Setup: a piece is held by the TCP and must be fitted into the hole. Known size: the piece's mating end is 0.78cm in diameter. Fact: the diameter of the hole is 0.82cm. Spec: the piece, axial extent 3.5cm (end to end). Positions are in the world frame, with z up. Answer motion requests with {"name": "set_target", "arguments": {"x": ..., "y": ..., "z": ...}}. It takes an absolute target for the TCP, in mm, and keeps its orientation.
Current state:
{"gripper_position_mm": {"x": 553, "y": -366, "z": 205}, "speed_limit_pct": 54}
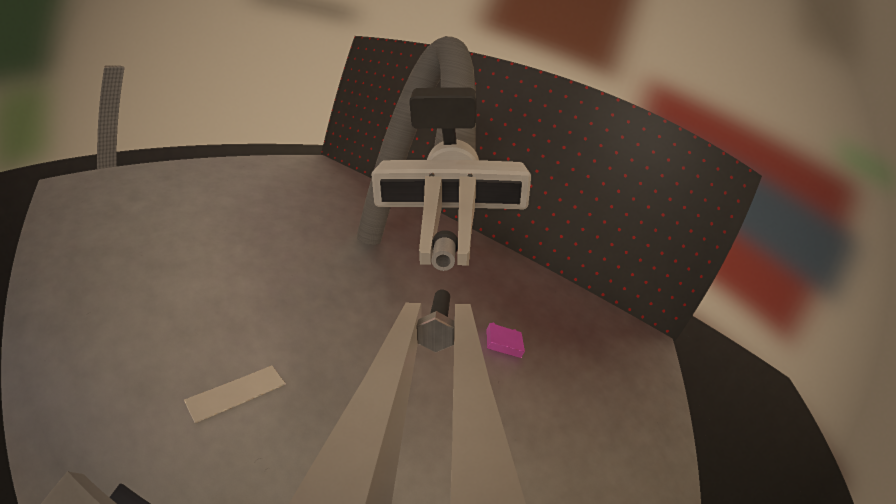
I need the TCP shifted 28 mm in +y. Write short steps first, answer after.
Now at {"x": 553, "y": -366, "z": 205}
Move by {"x": 0, "y": 28, "z": 0}
x: 553 + 0 = 553
y: -366 + 28 = -338
z: 205 + 0 = 205
Answer: {"name": "set_target", "arguments": {"x": 553, "y": -338, "z": 205}}
